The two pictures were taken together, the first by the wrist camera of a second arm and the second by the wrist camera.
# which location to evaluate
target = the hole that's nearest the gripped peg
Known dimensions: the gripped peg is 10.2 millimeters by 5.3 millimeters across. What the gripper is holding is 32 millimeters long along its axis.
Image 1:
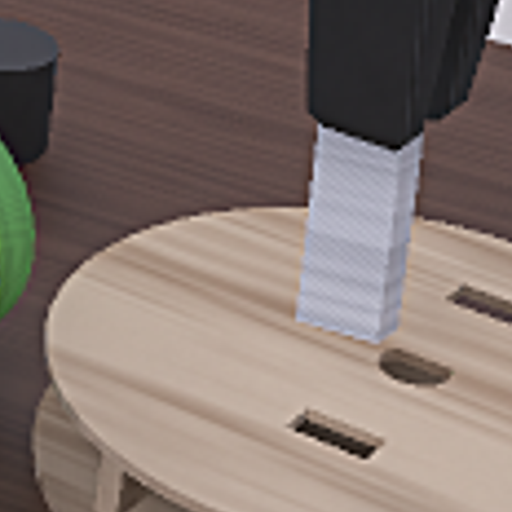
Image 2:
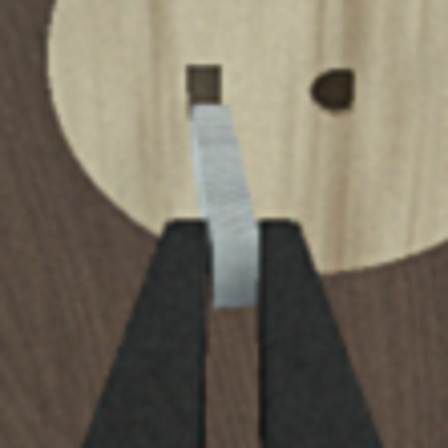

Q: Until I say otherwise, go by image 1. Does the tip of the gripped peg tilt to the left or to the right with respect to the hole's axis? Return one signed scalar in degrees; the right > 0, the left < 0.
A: 3
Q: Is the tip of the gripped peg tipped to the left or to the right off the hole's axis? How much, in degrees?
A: Right, 3°
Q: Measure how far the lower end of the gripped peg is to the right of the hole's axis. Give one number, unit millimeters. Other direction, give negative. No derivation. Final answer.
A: -1
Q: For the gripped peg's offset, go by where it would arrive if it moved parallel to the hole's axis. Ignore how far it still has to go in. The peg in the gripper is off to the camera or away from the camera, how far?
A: Away from the camera, 2 mm.
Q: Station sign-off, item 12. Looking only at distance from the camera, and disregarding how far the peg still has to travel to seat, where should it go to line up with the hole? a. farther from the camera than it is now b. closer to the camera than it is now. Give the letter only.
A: b
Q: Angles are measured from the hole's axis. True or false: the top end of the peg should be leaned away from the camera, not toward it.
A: False
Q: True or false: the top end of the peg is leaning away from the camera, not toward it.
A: True
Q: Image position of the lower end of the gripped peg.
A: (346, 325)
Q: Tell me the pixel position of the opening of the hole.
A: (336, 433)
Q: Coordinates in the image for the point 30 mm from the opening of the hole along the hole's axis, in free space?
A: (378, 207)
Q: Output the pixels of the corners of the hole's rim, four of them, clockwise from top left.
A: (285, 426), (308, 408), (387, 440), (365, 460)
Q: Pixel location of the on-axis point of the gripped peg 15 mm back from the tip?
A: (362, 202)
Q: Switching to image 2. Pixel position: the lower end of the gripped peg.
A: (211, 136)
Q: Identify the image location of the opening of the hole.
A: (204, 93)
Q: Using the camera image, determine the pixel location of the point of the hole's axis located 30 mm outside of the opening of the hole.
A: (199, 220)
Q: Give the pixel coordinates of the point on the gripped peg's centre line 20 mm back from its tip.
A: (225, 215)
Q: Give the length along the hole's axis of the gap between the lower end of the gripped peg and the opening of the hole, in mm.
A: 14 mm
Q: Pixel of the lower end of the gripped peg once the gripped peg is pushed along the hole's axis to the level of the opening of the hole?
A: (212, 83)
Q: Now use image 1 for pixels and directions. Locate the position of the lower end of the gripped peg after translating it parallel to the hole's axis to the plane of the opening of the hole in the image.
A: (328, 424)
